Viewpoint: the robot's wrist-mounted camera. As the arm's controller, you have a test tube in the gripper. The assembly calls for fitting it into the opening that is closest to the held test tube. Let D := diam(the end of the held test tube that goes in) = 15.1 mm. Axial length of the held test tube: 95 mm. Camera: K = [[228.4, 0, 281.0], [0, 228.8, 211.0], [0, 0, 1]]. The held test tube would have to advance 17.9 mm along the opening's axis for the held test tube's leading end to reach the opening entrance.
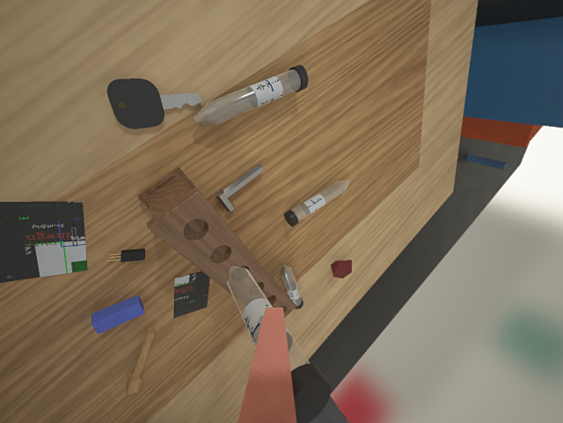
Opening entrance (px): [221, 254]
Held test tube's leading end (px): [233, 268]
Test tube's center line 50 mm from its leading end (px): [259, 315]
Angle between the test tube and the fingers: 30°
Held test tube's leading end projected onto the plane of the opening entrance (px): [222, 253]
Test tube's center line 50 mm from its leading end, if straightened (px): [272, 325]
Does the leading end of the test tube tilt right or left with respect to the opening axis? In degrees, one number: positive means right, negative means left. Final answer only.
3
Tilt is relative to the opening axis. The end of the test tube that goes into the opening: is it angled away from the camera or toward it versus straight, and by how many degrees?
Away from the camera, 15°
